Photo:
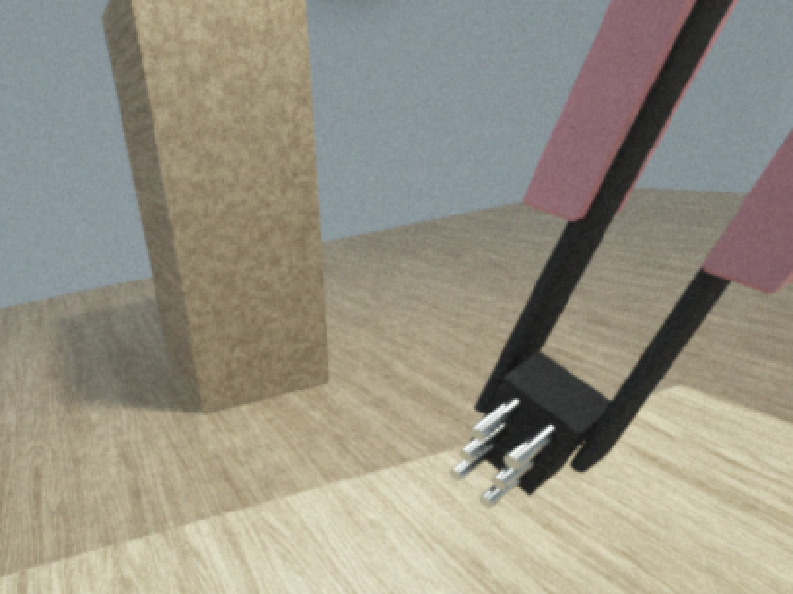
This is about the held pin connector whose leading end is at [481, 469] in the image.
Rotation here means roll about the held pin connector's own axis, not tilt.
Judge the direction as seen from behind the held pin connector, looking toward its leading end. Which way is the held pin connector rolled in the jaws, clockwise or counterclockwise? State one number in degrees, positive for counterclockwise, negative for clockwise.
7.6

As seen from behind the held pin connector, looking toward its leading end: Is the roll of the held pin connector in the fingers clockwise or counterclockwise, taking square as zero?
Counterclockwise
